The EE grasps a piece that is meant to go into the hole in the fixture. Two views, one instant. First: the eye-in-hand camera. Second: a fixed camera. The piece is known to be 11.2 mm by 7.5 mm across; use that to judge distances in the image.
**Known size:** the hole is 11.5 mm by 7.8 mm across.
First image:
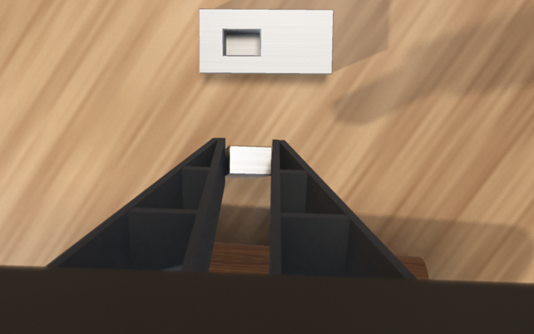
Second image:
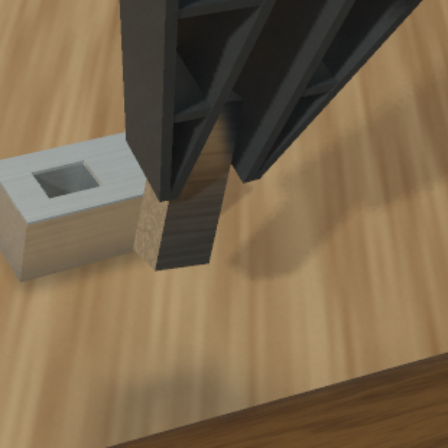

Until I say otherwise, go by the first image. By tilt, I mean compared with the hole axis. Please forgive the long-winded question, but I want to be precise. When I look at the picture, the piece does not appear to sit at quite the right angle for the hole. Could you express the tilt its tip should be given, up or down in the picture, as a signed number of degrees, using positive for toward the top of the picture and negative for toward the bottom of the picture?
+10.8°

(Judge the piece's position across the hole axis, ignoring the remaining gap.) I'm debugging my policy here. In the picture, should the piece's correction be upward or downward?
Upward

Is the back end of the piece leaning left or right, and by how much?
Right, 8.1°
